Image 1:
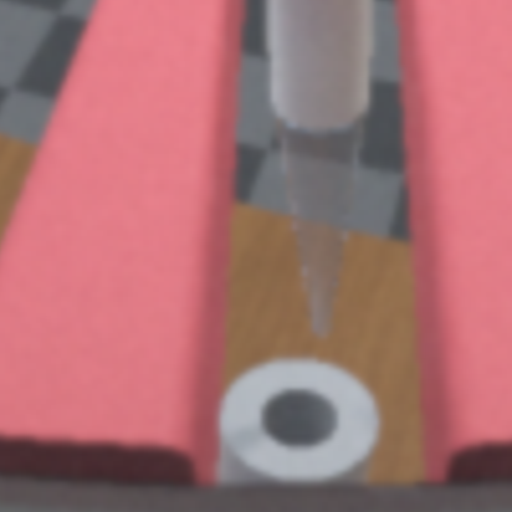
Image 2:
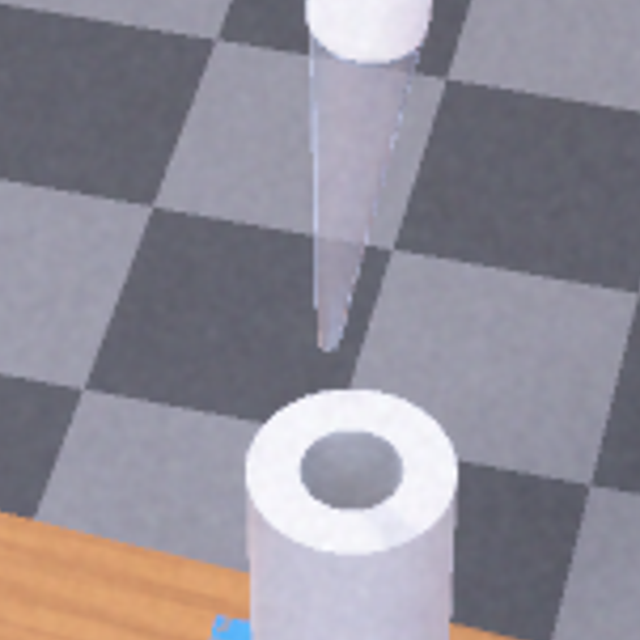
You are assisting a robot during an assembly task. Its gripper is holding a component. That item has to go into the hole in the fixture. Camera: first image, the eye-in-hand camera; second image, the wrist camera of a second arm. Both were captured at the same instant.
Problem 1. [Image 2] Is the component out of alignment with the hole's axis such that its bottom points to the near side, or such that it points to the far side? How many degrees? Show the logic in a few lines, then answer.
Bottom at (328, 343)
30 mm back along its center line: (352, 139)
If it were straight, that would be at (328, 121)
The difference has a component of 17.5 px to the near side
At about 8.09 px/mm, that's 17.5 / 8.09 = 2.2 mm
Its top leans asin(2.2 / 30) = 4° that way, so its bottom points to the far side
So: 4 degrees to the far side
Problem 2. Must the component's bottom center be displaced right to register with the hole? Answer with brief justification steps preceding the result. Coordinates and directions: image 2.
Bottom at (328, 343), hole at (351, 469)
Gap along the axis ≈ 17.1 mm
Pushed straight in, it lands at (328, 456)
Its miss has a component of 23.6 px left
Scale that way ≈ 10.1 px/mm
Offset = 23.6 / 10.1 = 2.3 mm
So: Yes
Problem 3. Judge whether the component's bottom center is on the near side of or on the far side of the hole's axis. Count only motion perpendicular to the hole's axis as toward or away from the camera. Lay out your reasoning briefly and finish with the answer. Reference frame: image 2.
Image 2: bottom at (328, 343), hole at (351, 469)
Image 1: bottom at (321, 331), hole at (299, 418)
Let g be the gap along the axis, d the offset away from image 2's camera, and s the offset to the right in image 2
s ≈ -2.3 mm
In image 2 it looks 12.0 mm out along the axis: 0.63 g + 0.78 d = 12.0
In image 1 it looks 1.5 mm across the axis (right is positive): 1.0 d + 0.09 s = 1.5
Solving: g = 16.9 mm, d = 1.7 mm
So: Far side
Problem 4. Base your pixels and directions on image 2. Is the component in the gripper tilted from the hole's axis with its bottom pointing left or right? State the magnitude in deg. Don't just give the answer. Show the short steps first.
Bottom at (328, 343)
30 mm back along its center line: (352, 139)
If it were straight, that would be at (328, 121)
The difference has a component of 24.9 px right
At about 11.33 px/mm, that's 24.9 / 11.33 = 2.2 mm
Its top leans asin(2.2 / 30) = 4° that way, so its bottom points left
So: 4 degrees left
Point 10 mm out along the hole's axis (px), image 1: (304, 376)
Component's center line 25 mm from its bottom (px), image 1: (320, 215)
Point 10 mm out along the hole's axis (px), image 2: (352, 404)
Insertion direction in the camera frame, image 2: [0.02, 0.64, 0.77]
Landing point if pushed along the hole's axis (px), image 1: (312, 405)
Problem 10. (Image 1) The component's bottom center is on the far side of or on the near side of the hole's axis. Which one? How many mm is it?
2.5 mm to the far side
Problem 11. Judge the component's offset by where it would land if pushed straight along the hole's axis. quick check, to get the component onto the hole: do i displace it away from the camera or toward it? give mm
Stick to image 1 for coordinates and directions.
toward the camera, 2.5 mm
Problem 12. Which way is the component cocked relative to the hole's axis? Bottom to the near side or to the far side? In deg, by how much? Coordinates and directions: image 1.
5 degrees to the far side
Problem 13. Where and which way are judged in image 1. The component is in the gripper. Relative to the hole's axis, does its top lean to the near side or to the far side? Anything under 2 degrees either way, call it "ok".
Near side
